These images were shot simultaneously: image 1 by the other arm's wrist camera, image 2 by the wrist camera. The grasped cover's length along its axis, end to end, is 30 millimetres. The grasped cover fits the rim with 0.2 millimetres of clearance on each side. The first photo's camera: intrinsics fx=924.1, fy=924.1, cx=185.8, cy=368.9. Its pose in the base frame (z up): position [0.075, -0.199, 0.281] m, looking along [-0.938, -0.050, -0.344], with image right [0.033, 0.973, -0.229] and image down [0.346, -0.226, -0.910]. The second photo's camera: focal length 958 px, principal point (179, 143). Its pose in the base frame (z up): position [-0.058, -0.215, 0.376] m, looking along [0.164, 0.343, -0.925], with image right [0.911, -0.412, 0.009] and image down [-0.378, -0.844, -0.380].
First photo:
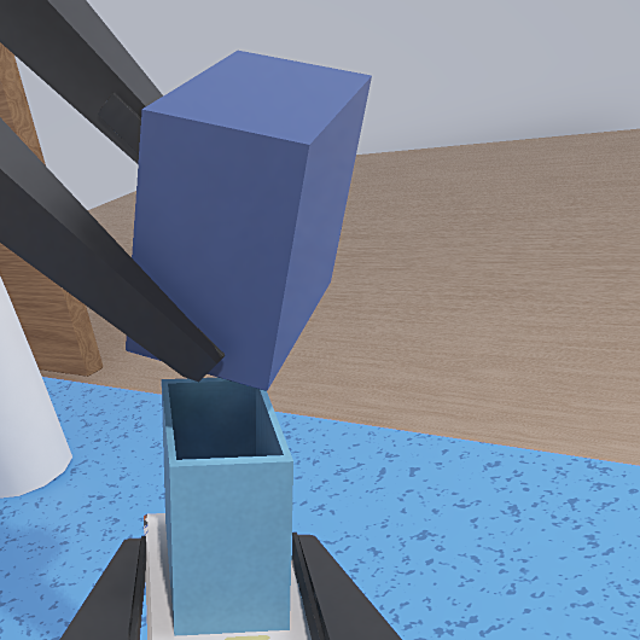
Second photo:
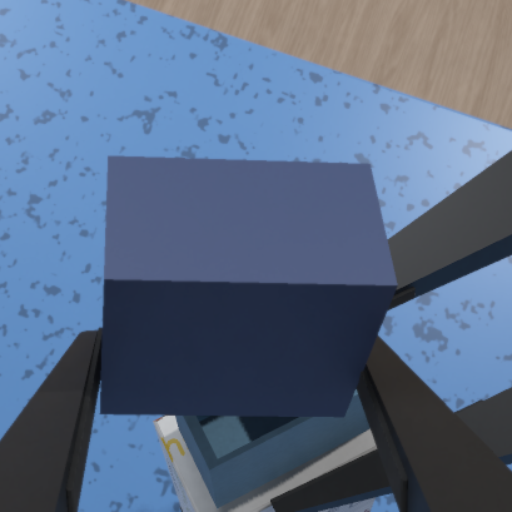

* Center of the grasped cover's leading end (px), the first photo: (236, 315)
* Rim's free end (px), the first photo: (220, 416)
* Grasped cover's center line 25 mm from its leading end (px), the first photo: (262, 131)
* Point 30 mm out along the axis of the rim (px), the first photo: (218, 184)
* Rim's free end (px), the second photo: (274, 380)
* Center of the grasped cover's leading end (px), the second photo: (219, 356)
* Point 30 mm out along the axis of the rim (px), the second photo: (274, 295)
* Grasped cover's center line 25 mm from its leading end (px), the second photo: (240, 243)
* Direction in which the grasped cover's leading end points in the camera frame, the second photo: [-0.07, 0.69, 0.72]
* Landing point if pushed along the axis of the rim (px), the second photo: (222, 384)
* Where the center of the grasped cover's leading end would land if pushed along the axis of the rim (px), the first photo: (236, 395)
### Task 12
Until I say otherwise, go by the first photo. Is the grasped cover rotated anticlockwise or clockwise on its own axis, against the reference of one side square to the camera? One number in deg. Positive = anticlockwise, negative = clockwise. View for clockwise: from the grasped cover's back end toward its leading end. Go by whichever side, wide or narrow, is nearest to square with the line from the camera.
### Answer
-14
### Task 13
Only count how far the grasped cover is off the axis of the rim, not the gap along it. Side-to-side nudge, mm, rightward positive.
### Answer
-2.2 mm
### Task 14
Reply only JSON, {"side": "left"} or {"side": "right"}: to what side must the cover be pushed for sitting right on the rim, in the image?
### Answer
{"side": "left"}
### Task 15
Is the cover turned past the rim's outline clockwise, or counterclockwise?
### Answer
clockwise
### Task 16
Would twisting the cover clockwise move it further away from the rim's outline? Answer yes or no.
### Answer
Yes
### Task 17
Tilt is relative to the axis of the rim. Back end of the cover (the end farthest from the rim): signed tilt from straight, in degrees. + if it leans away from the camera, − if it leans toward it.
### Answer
-12°
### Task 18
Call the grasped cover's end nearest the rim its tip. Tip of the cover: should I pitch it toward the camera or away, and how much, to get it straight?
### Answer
Toward, 12°
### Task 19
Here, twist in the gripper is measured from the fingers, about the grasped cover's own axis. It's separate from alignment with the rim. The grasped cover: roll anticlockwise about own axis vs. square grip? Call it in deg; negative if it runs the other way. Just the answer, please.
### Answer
1
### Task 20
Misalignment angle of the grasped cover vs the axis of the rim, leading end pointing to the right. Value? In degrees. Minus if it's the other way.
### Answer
-7
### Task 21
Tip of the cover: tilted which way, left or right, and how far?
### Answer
7° to the left
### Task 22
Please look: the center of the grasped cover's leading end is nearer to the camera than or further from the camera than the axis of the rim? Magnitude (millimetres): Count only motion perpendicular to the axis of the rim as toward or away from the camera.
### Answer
Further, 7.3 mm
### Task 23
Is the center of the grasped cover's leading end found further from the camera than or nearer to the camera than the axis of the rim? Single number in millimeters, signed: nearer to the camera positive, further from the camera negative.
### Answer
-7.3
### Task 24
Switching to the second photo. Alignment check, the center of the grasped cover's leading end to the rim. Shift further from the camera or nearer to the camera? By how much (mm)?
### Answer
Further, 0.3 mm
